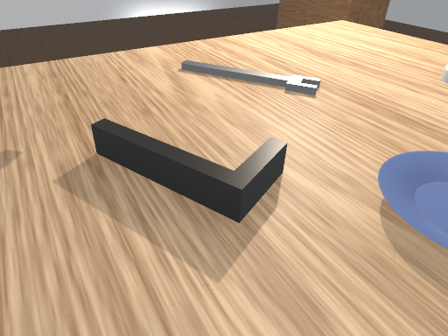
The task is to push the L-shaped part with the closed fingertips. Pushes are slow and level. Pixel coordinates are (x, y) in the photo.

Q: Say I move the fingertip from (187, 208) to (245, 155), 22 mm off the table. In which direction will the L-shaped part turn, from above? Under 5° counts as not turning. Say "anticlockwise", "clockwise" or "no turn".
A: anticlockwise
